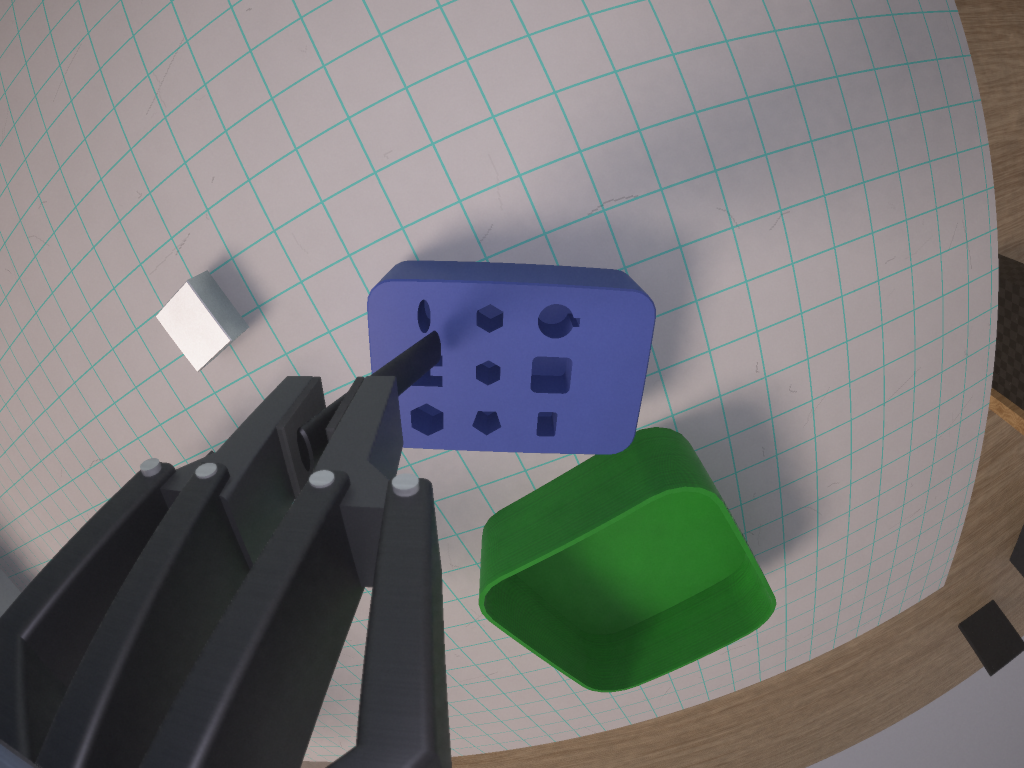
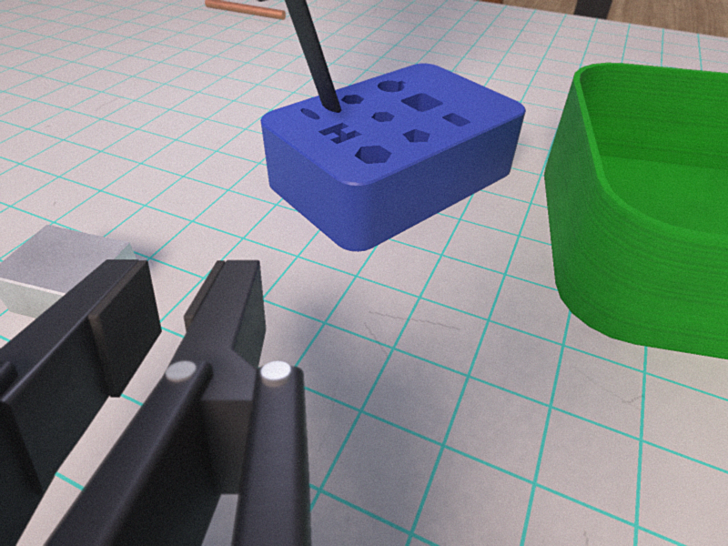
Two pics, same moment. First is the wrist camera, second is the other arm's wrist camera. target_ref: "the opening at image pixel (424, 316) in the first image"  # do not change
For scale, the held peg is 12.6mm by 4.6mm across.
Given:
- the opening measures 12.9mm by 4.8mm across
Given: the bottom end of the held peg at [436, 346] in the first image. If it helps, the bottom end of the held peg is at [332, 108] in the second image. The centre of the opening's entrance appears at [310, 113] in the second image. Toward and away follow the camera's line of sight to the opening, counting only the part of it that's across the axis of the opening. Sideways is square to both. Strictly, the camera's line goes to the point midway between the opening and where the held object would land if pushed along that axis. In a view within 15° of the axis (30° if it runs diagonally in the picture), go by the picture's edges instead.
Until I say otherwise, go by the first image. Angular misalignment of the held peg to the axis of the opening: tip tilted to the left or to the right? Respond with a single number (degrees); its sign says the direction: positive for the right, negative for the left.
17

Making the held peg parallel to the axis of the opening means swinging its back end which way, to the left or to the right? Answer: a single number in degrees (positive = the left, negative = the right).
-17

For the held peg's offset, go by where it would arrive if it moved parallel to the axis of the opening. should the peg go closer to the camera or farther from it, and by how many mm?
closer to the camera, 7.0 mm

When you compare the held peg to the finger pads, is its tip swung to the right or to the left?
right

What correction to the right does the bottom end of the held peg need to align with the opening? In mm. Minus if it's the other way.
-8.2
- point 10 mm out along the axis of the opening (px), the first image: [419, 325]
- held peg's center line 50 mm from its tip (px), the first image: [359, 406]
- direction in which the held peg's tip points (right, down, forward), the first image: [0.29, -0.39, 0.87]
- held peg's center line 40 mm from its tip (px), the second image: [301, 17]
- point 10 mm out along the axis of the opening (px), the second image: [308, 91]
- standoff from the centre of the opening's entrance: 4.9 mm
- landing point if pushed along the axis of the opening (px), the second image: [332, 118]
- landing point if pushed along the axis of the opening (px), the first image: [437, 341]
